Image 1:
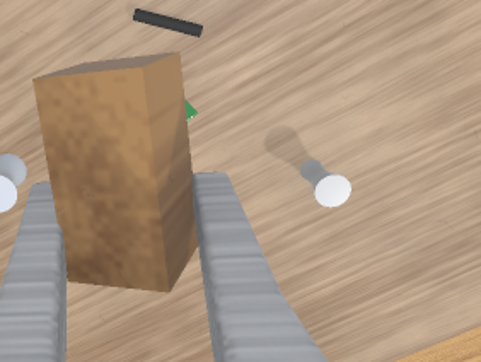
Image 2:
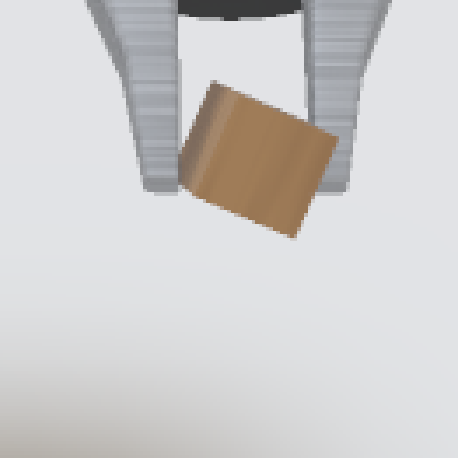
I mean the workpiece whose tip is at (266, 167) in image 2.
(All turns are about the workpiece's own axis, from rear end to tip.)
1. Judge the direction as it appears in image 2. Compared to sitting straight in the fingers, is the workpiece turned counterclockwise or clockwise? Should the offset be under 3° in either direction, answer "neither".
clockwise

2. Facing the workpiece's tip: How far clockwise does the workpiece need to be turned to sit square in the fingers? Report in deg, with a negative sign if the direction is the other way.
-23

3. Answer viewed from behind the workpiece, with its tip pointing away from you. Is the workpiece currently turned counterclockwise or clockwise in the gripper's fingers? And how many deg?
counterclockwise, 23°
